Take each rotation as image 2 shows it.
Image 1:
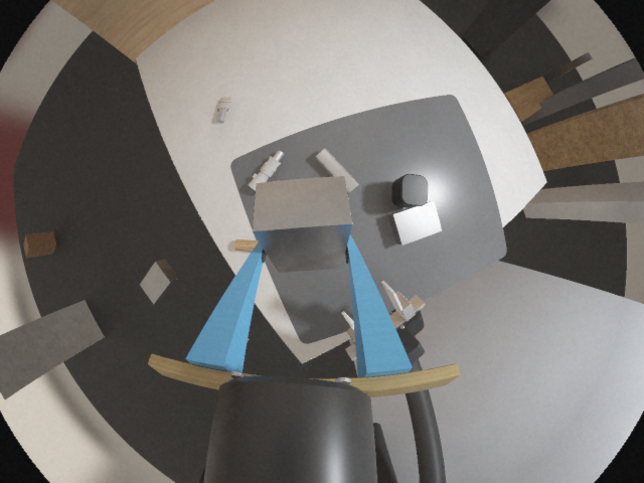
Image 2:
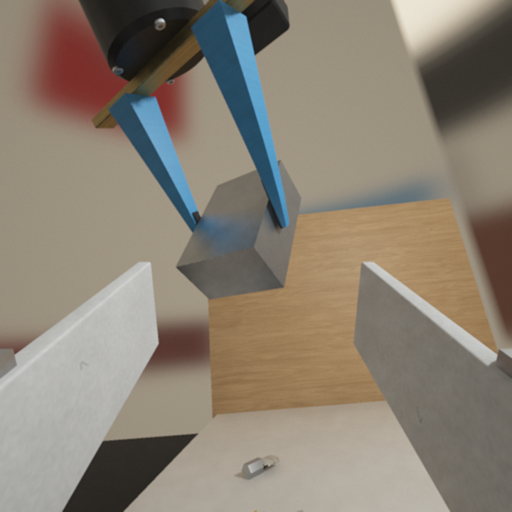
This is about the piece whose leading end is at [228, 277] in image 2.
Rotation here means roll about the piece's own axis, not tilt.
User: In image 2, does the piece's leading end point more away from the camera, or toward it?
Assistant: Toward

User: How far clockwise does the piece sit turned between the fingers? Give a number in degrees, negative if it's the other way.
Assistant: 4.7

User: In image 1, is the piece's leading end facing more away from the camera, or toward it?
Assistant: Away
